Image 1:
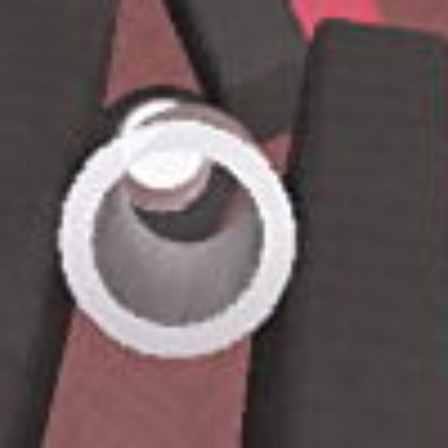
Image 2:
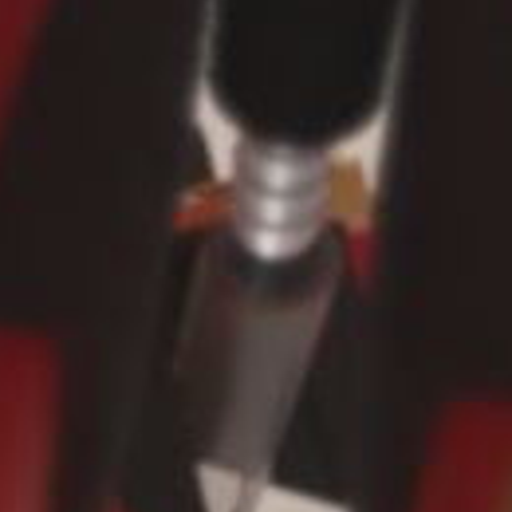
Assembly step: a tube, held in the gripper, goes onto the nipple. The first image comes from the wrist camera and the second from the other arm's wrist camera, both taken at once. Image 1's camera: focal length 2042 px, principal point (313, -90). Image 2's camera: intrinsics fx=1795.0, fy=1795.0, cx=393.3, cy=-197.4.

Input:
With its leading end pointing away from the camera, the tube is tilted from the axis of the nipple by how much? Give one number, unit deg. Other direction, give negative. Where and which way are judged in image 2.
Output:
-7
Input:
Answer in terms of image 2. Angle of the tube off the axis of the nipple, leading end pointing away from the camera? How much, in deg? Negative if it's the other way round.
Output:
-7
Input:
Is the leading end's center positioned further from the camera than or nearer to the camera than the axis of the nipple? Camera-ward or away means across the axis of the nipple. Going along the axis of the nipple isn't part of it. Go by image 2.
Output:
further
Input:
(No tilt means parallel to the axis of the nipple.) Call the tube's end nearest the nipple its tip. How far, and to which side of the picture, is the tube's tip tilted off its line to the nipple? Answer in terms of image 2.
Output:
4° to the right
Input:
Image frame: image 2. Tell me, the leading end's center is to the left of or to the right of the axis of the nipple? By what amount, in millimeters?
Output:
0 mm
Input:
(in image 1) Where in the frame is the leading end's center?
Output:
(187, 184)
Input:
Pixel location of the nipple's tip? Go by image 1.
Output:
(162, 145)
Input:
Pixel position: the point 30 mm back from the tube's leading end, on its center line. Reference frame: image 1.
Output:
(180, 223)
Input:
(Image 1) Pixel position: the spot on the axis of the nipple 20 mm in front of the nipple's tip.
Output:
(163, 107)
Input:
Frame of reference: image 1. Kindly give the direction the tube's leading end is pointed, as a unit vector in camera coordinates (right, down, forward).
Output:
[-0.05, 0.08, 1.00]
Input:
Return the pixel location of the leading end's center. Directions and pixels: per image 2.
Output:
(273, 249)
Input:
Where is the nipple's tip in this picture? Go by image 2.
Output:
(274, 223)
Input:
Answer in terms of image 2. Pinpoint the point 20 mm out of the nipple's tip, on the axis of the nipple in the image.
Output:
(246, 409)
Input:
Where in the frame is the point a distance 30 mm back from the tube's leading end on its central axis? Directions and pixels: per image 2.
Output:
(213, 454)
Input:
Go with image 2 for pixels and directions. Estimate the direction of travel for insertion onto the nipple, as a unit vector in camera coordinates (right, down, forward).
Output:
[0.14, -0.79, -0.60]
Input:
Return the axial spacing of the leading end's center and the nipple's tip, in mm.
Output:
6 mm
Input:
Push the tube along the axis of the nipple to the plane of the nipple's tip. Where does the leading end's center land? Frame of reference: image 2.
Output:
(283, 185)
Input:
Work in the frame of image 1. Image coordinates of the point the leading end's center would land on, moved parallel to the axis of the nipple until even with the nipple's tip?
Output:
(185, 192)
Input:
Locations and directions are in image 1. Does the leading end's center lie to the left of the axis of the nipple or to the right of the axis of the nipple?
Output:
right
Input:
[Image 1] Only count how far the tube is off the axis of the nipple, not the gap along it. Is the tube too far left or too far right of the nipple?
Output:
right
